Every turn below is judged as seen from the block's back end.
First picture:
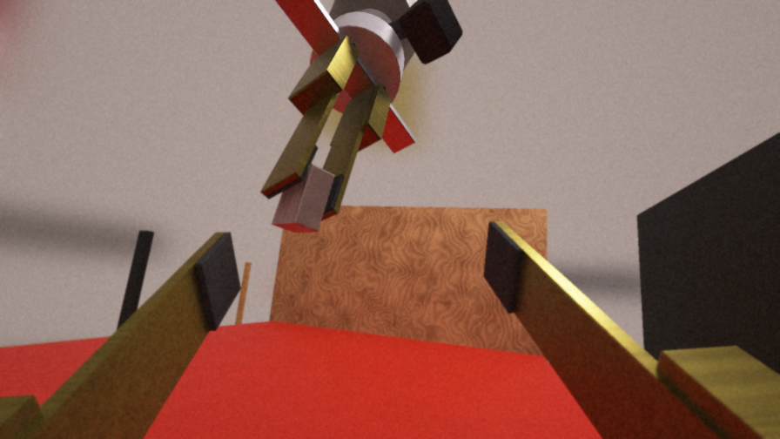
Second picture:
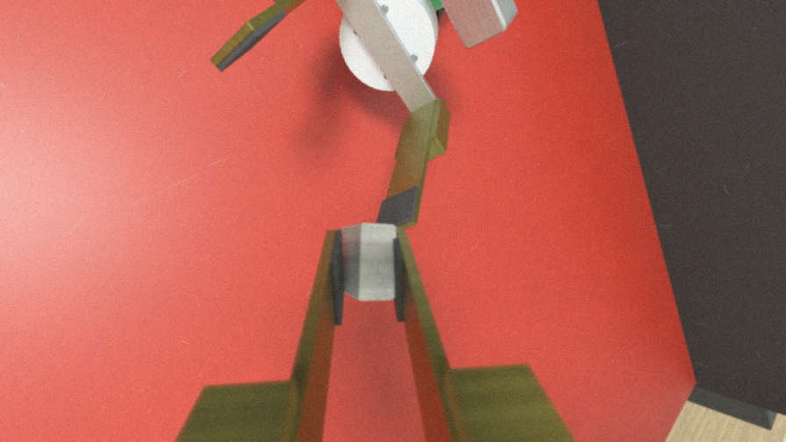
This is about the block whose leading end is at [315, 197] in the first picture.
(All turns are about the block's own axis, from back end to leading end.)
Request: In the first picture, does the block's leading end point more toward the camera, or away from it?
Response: Toward
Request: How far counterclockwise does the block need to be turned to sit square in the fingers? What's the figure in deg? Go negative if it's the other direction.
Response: 18.1
